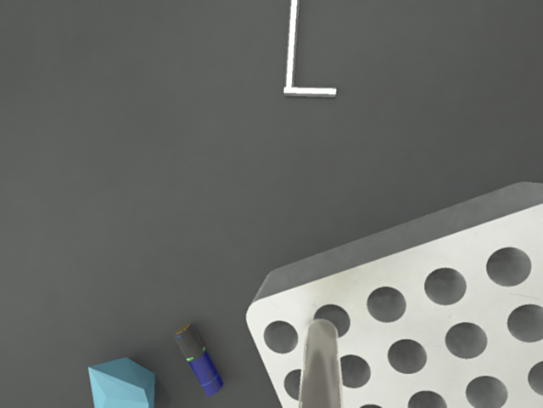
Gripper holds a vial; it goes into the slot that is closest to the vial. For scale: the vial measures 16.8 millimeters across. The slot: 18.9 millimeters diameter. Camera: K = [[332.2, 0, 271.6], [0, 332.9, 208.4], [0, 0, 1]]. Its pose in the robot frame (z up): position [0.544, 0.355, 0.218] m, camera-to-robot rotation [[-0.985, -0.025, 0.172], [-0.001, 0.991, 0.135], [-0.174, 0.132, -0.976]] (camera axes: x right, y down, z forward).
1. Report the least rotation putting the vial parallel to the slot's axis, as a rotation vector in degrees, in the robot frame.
[1, 2, 0]
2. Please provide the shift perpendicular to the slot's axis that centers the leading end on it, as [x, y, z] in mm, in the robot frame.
[-5.1, -6.4, 0.0]
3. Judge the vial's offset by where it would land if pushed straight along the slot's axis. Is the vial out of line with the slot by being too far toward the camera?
No
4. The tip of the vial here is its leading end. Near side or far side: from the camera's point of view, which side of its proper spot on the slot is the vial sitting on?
Far side
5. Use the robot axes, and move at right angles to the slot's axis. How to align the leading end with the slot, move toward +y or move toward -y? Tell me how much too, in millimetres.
6.4 mm -y
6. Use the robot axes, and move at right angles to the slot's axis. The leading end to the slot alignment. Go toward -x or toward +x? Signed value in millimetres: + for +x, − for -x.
-5.1
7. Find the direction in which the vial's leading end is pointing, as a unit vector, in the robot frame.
[0.03, -0.02, -1.00]
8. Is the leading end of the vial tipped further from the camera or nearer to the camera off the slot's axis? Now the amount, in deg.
1° nearer
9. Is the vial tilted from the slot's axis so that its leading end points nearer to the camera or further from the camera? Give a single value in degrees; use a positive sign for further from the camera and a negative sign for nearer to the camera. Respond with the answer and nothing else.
-1
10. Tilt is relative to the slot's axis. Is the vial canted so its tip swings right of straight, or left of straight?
Left
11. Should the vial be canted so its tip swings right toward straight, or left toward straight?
Right
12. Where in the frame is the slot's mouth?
(331, 321)
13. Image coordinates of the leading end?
(321, 332)
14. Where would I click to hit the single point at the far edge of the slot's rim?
(331, 338)
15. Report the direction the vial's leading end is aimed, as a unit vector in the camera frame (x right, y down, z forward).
[0.14, -0.16, 0.98]
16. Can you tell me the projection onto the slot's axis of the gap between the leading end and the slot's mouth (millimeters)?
0.4
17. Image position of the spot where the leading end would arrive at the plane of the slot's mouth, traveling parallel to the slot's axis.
(321, 332)
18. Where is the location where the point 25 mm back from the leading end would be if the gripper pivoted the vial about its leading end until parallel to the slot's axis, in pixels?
(319, 360)
